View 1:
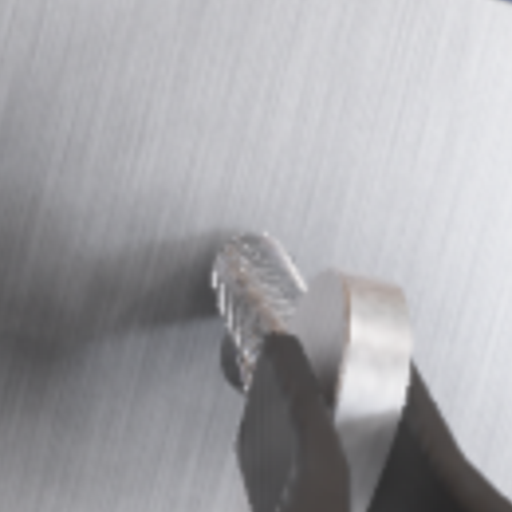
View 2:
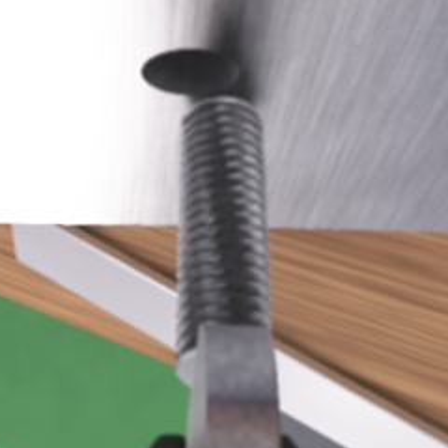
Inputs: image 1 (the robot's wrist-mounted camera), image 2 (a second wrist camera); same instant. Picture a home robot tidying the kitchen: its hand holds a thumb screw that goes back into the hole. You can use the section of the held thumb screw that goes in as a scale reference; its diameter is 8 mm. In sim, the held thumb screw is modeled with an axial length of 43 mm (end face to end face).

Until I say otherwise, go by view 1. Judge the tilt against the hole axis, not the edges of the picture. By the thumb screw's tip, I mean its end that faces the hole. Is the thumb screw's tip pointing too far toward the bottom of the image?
No

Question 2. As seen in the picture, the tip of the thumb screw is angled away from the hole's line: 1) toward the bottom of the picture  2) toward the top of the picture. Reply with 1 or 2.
2

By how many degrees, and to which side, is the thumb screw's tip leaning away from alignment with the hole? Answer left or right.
2 degrees, right

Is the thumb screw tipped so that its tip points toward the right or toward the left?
Its tip points toward the right.

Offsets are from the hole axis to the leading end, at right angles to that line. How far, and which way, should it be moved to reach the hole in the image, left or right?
1.6 mm right

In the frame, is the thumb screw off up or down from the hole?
up
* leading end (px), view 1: (252,271)
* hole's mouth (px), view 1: (266,354)
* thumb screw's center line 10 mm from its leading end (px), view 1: (268,312)
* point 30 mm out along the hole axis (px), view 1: (341,422)
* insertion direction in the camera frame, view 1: [-0.08, -0.17, 0.98]
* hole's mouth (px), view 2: (189,72)
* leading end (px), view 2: (221,121)
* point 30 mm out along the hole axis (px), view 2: (187,425)
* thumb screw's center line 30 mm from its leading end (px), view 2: (225,427)
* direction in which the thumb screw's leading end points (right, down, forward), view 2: [0.00, -0.70, 0.72]
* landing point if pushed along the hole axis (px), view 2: (221,111)
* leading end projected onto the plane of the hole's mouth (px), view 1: (250,269)
